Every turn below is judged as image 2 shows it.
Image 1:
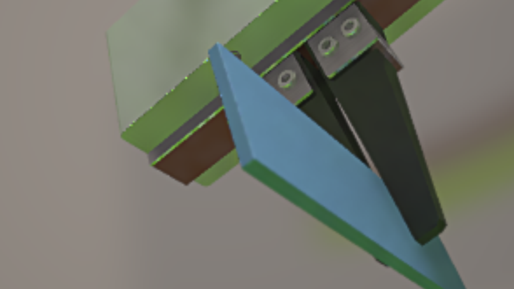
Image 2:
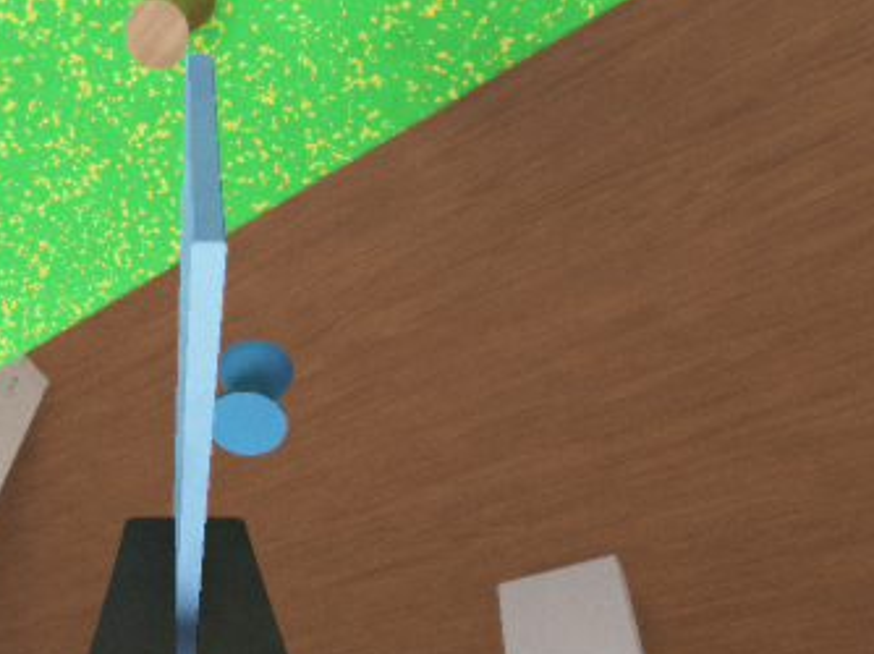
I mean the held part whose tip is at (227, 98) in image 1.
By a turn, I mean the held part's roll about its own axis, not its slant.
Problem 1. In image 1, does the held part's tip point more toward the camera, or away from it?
toward
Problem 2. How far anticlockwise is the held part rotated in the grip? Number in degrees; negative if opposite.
0
